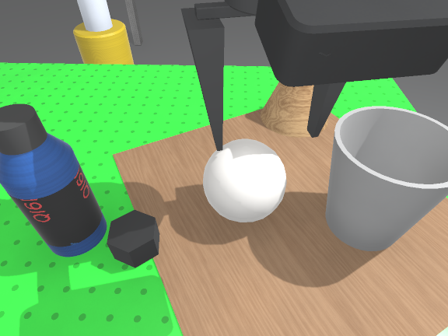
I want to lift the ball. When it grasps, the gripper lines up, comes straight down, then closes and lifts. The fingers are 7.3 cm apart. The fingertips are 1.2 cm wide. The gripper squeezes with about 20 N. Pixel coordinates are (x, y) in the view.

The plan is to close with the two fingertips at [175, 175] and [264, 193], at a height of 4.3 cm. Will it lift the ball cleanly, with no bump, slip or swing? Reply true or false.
false
